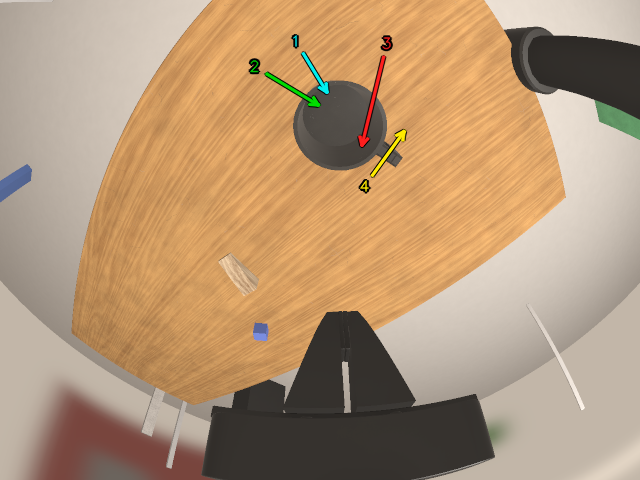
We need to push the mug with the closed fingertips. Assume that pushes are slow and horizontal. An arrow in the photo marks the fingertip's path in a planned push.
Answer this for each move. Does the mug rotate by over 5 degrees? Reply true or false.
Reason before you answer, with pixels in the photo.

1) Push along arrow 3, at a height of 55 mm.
Center of mass: [342, 122]
Path: [383, 56] to [361, 145]
Looking along the push, its line passes 20 mm left of the center of mass.
Pushing on the left turns it clockwise.
Answer: true
